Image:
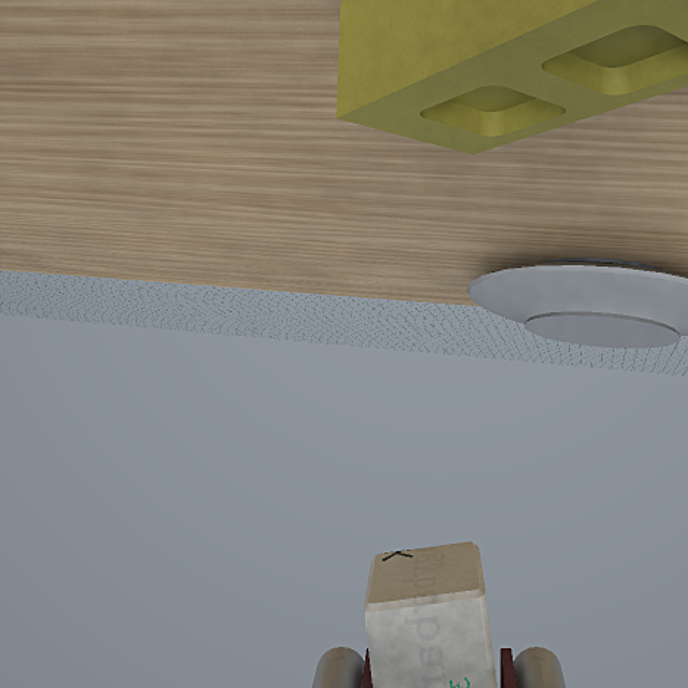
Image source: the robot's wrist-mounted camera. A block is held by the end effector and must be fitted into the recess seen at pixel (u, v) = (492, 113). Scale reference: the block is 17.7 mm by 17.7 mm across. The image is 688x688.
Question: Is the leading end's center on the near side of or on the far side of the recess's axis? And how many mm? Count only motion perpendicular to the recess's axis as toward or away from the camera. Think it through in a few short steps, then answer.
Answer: Leading end at [424, 570], recess at [492, 113]
Gap along the axis ≈ 78.7 mm
Pushed straight in, it lands at [426, 90]
Its miss has a component of 22.8 px to the near side
Scale that way ≈ 1.89 px/mm
Offset = 22.8 / 1.89 = 12.1 mm
Answer: Near side, 12.1 mm
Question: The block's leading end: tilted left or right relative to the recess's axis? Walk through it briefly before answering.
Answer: Leading end at [424, 570]
10 mm back along its center line: [432, 637]
If it were straight, that would be at [423, 644]
The difference has a component of 7.7 px right
At about 6.63 px/mm, that's 7.7 / 6.63 = 1.2 mm
Its back end leans asin(1.2 / 10) = 7° that way, so its leading end points left
Answer: Left
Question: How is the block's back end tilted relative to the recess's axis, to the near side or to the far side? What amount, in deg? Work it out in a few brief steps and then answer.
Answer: If it were straight, the block would be seen about 101° from end-on
It's seen about 114° from end-on
Its back end leans 114 - 101 = 13° to the far side, so its leading end points to the near side
Answer: Far side, 13°
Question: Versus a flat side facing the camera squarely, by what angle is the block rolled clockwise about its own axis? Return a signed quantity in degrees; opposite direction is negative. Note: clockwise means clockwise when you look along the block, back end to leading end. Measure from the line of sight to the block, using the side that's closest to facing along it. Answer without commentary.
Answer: -3
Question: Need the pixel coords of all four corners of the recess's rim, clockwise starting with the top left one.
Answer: [411, 114], [492, 82], [574, 111], [492, 138]
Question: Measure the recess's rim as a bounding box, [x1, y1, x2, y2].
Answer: [411, 82, 574, 138]
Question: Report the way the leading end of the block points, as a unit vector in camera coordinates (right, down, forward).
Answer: [-0.12, -0.99, 0.05]
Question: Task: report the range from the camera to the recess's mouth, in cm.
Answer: 15.5 cm
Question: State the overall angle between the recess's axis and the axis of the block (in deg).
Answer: 15°
